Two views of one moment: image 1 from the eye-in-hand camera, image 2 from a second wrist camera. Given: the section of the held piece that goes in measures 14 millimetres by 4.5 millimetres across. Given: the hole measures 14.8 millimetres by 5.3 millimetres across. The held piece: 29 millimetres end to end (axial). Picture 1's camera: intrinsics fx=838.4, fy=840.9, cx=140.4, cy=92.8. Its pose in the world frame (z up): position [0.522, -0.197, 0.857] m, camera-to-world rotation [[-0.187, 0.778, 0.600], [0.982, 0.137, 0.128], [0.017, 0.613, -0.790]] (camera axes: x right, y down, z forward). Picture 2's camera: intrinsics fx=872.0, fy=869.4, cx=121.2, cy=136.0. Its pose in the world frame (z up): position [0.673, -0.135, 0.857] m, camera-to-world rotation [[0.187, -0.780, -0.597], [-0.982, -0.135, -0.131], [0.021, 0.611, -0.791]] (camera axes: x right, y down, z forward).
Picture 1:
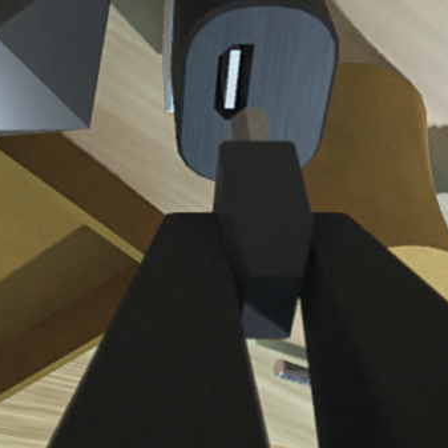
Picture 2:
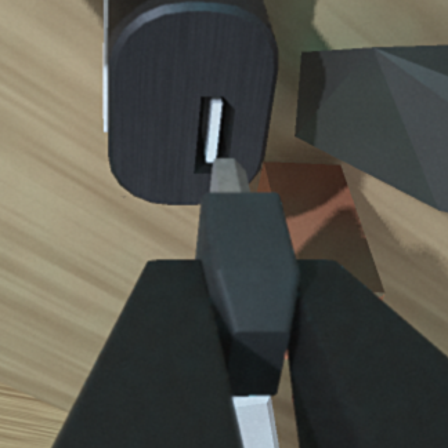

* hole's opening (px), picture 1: x=232, y=83
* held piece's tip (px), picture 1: x=243, y=144
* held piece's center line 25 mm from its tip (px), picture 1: x=265, y=284
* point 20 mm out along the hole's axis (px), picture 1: x=248, y=171
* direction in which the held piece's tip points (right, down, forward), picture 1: [-0.01, -0.62, 0.79]
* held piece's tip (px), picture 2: x=225, y=196
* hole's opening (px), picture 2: x=214, y=136
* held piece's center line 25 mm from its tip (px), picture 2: x=251, y=340
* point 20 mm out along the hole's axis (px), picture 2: x=230, y=228
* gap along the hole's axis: 14 mm
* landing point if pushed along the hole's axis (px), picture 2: x=214, y=134
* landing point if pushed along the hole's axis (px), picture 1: x=232, y=85
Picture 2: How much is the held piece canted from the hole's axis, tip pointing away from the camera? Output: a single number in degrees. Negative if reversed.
0
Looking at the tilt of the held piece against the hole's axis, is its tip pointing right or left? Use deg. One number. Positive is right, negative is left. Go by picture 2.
0
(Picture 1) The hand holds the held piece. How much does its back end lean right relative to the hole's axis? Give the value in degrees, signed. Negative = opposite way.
0
